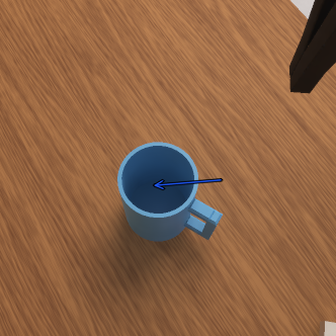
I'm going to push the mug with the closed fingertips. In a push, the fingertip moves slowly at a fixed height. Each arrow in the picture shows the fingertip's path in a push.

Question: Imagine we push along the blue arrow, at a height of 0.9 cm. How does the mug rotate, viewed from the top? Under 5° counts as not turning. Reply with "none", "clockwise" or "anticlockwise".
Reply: anticlockwise
